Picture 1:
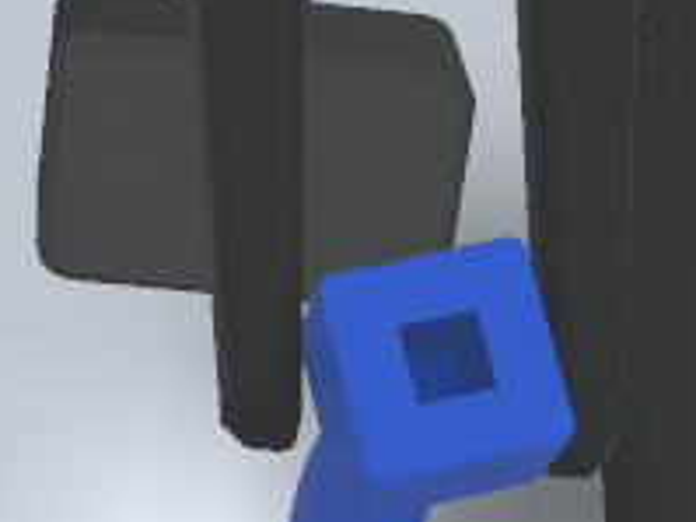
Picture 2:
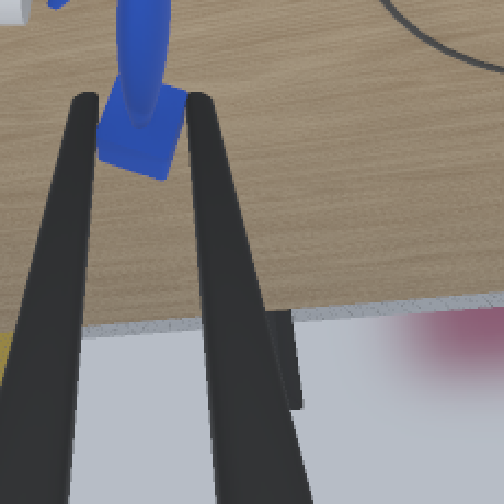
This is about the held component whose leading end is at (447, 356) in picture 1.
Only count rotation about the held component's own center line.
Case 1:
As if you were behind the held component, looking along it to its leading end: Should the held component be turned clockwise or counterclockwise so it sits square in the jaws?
counterclockwise

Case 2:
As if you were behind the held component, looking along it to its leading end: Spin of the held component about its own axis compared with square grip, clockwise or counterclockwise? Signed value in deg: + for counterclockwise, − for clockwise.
-18

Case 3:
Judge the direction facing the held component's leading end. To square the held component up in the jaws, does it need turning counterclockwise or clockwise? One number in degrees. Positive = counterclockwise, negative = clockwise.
-18
